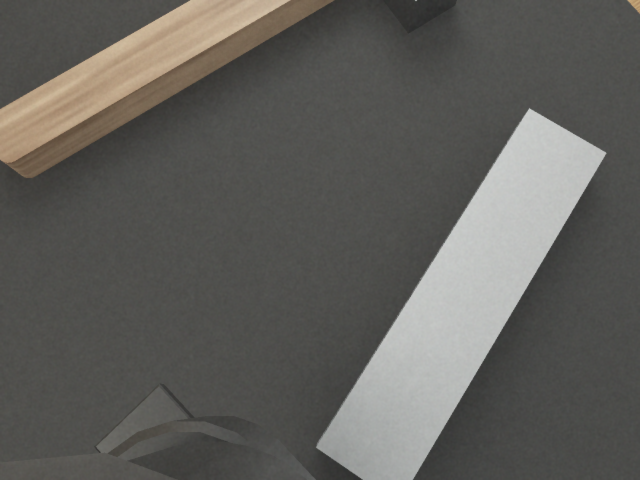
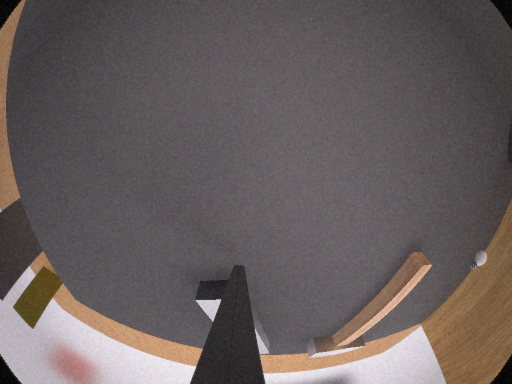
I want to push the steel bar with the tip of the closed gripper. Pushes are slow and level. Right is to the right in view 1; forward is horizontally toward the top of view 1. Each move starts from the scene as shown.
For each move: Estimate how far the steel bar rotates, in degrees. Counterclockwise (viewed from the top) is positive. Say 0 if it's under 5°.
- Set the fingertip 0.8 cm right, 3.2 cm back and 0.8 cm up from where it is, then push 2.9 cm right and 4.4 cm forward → 0
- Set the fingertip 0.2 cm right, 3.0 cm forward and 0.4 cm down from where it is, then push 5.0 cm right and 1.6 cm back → 19
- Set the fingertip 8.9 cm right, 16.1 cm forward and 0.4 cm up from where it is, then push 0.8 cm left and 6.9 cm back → -11
